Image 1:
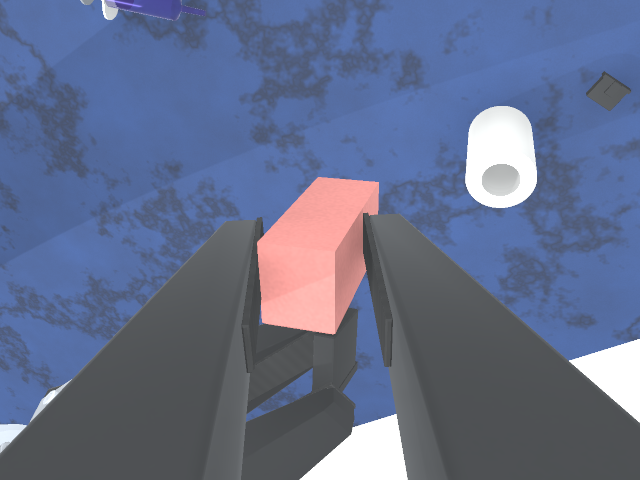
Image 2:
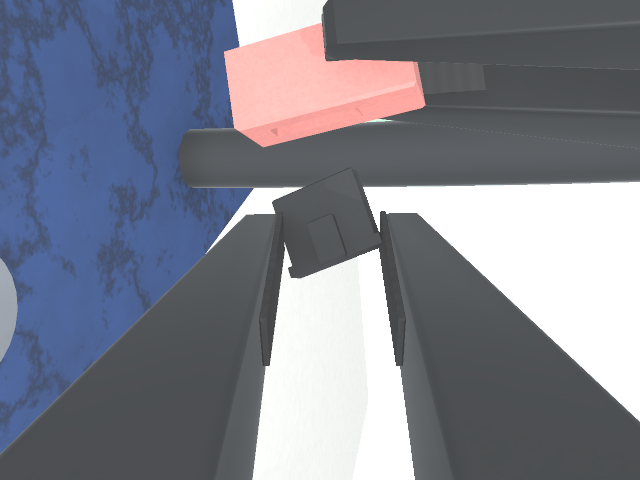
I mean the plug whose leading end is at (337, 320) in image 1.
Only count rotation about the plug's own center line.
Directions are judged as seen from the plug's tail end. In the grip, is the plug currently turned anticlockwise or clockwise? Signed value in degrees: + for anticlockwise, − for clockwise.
20
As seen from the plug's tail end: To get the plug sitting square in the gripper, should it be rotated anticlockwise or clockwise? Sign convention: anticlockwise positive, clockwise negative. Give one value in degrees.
-20
